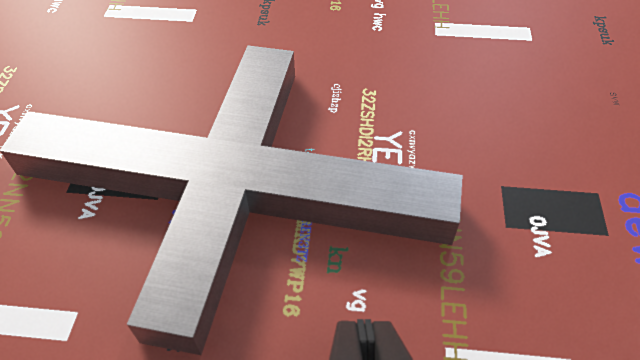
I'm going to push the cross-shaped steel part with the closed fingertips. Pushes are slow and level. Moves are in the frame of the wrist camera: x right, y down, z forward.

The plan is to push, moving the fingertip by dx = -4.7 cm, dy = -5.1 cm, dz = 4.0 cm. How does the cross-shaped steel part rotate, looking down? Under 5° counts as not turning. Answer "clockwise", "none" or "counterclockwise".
none

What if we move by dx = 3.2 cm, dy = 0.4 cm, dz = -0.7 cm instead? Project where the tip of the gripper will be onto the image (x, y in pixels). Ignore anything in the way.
(486, 359)

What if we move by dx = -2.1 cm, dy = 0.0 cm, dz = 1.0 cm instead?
(289, 326)
